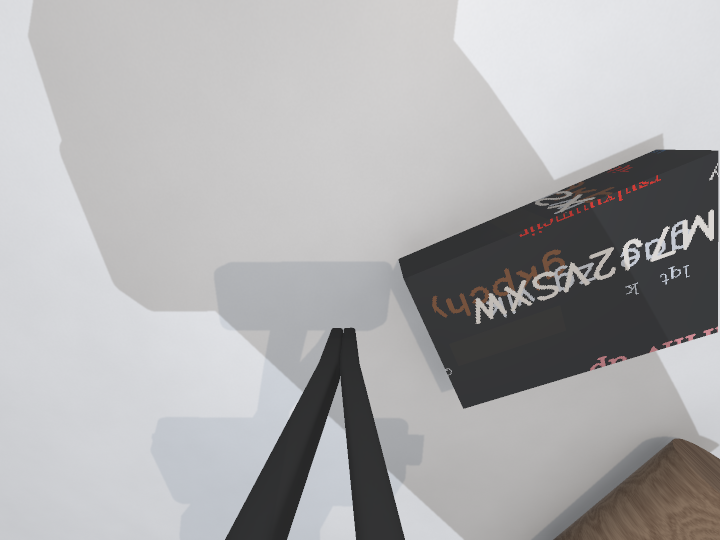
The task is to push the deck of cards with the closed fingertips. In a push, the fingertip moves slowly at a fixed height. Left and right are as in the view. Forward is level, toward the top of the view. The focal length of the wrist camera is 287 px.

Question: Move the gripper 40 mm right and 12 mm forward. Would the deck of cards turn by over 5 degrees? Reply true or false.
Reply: false

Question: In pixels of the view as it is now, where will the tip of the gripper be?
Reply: (456, 312)
